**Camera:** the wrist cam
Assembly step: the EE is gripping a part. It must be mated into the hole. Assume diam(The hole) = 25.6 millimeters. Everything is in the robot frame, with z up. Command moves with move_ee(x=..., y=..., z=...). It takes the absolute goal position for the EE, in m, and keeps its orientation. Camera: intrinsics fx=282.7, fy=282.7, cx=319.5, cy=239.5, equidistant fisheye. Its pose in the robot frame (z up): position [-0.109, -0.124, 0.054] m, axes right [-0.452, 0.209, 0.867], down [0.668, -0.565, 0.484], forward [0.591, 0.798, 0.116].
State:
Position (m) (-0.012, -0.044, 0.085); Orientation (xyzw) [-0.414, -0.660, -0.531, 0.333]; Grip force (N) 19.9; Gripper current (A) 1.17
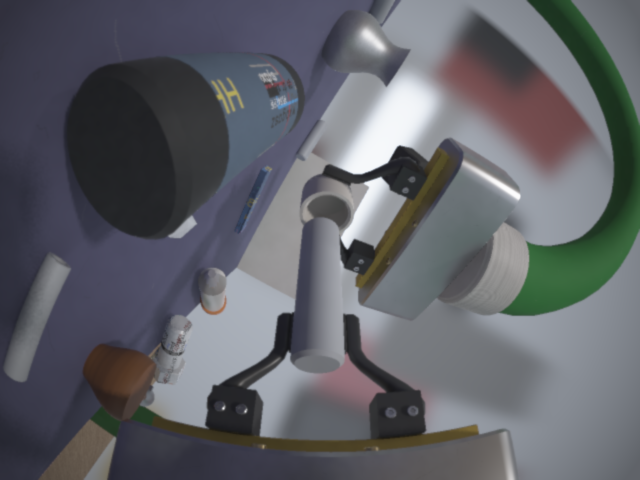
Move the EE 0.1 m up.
move_ee(x=-0.012, y=-0.044, z=0.185)

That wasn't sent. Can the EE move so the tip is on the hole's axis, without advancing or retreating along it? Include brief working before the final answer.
Now at (-0.012, -0.044, 0.085)
Move by (-0.009, 0.000, 0.000)
x: -0.012 - 0.009 = -0.021
y: -0.044 + 0.000 = -0.044
z: 0.085 + 0.000 = 0.085
Final answer: move_ee(x=-0.021, y=-0.044, z=0.085)
